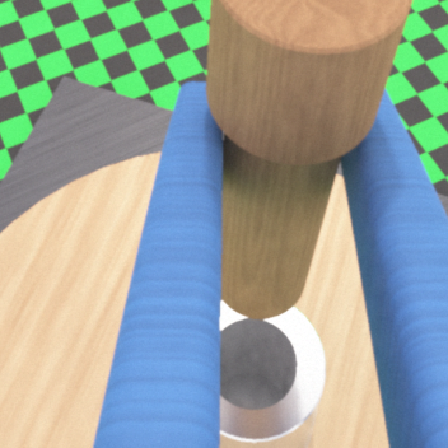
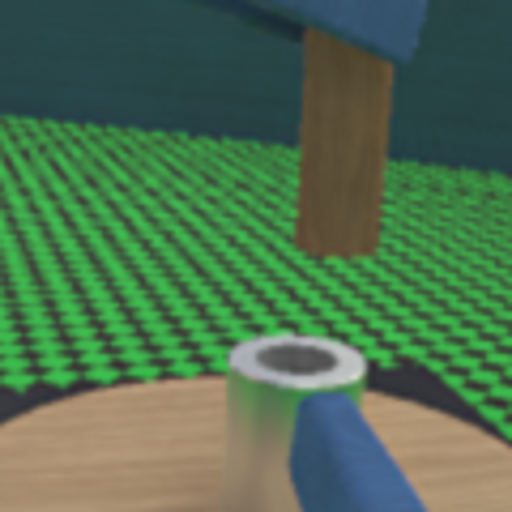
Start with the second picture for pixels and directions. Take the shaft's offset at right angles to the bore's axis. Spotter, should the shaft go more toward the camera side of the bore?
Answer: Yes
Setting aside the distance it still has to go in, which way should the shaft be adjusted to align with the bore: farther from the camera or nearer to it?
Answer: Nearer
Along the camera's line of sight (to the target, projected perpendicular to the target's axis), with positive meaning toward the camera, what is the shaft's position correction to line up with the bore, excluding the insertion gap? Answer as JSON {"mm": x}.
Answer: {"mm": 5}
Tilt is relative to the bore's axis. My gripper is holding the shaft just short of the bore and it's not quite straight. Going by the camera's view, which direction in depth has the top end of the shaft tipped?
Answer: Toward the camera
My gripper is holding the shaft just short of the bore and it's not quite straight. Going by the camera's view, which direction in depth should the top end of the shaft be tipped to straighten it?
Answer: Away from the camera
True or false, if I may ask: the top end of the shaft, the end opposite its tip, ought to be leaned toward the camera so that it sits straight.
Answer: False
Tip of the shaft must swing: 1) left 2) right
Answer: 2
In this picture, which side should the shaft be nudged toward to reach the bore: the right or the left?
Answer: It should be nudged toward the left.
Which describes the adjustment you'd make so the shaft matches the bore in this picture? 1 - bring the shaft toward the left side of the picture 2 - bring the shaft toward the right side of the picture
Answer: 1
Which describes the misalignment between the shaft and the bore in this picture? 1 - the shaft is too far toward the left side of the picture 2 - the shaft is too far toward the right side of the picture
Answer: 2
